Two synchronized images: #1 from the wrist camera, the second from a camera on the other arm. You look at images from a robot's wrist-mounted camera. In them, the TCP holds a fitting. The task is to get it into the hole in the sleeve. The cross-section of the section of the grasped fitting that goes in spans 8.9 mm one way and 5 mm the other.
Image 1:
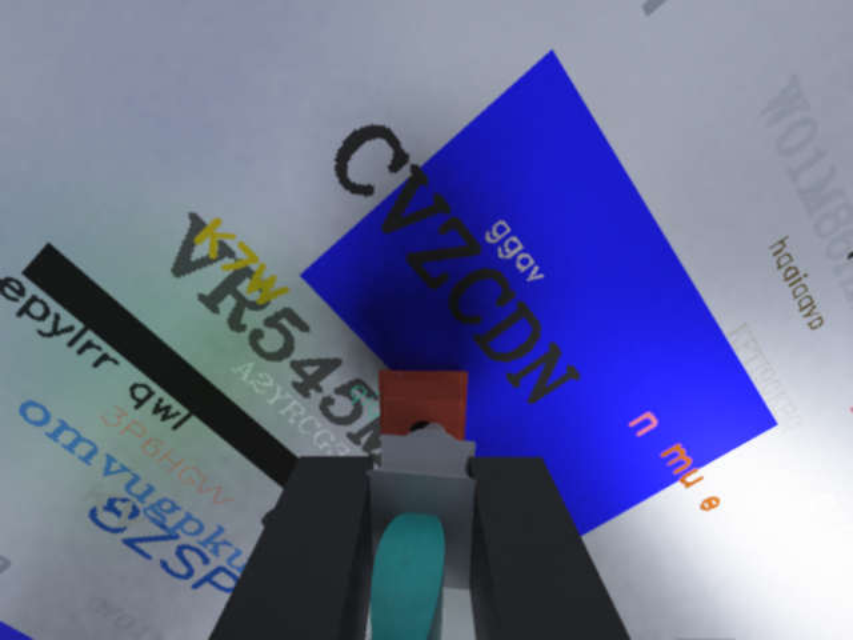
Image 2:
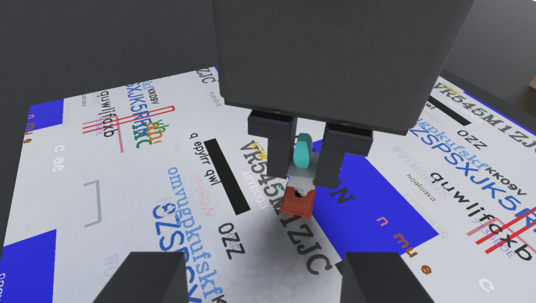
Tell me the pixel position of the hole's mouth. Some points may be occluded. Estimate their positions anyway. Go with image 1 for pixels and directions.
(422, 438)

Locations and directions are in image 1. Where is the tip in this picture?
(434, 438)

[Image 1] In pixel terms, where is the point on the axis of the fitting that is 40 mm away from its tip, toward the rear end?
(406, 614)

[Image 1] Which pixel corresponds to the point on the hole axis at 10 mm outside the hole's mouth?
(422, 469)

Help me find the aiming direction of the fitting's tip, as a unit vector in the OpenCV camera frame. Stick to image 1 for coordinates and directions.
[0.11, -0.29, 0.95]

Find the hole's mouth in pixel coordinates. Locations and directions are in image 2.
(299, 191)

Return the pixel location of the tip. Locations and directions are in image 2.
(303, 191)

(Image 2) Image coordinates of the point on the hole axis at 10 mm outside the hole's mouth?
(301, 182)

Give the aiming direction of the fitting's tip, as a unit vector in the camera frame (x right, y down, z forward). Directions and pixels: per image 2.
[0.09, 0.74, 0.66]

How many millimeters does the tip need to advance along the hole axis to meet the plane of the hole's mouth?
1 mm

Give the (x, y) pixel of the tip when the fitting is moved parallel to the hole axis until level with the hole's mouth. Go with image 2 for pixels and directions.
(303, 191)

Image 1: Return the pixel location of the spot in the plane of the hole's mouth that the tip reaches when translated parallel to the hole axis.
(434, 437)

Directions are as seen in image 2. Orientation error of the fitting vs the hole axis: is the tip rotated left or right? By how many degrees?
Right, 7°

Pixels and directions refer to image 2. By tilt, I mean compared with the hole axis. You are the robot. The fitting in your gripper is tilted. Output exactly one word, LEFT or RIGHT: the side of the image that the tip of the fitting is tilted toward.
RIGHT

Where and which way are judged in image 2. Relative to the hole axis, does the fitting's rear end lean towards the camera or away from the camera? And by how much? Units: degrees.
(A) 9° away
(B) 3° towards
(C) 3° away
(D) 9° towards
C

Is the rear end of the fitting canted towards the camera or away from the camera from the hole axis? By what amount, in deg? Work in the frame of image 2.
Away, 3°
